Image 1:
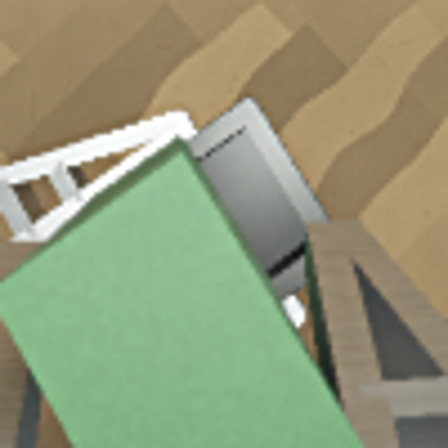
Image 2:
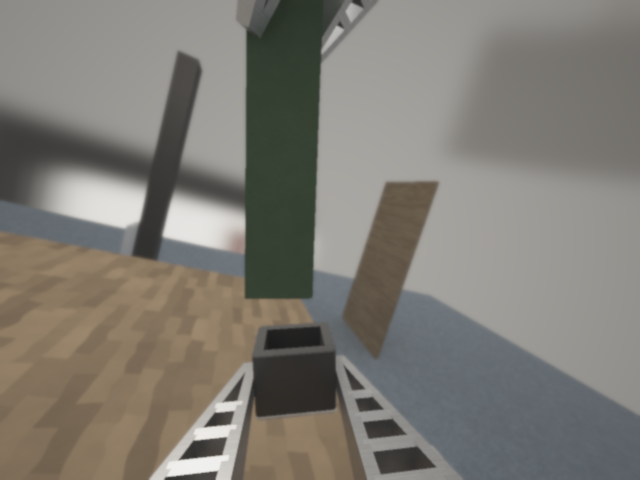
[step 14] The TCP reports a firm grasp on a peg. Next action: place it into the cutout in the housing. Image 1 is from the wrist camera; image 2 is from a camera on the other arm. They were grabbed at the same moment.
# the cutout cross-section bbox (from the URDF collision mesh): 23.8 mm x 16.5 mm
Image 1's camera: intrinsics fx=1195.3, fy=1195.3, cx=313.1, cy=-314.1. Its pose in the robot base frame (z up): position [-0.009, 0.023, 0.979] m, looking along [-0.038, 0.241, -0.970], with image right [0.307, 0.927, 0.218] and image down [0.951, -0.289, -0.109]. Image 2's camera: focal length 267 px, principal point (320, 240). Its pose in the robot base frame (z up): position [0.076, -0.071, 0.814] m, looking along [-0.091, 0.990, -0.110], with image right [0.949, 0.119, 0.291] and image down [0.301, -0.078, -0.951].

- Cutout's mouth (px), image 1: (242, 212)
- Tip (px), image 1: (177, 226)
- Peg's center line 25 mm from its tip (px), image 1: (177, 241)
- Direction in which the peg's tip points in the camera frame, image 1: [-0.11, 0.34, 0.94]
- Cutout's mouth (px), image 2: (294, 337)
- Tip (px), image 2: (279, 291)
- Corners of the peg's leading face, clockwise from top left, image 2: (250, 285), (308, 285), (312, 298), (244, 299)
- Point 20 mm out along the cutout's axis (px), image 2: (292, 291)
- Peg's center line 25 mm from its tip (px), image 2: (281, 224)
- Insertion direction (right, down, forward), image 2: [0.01, 0.99, 0.16]
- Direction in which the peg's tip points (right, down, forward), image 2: [-0.04, 0.99, 0.11]
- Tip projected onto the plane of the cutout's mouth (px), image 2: (281, 349)
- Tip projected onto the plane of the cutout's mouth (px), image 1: (186, 218)

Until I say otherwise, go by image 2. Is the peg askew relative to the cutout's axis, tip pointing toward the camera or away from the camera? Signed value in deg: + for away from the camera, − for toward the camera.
-2

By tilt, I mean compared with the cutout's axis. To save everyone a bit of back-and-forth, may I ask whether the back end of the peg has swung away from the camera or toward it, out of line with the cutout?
Away

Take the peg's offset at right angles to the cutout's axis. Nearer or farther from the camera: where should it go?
farther

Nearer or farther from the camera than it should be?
nearer

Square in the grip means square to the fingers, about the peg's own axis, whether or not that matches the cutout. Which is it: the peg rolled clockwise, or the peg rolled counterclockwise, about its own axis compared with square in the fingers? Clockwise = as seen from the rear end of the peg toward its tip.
Counterclockwise

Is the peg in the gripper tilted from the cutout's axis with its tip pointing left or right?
Left

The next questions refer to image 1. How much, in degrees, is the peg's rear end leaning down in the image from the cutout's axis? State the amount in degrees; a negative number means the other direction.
+1

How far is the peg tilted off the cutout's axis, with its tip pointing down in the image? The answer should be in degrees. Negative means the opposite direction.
-1
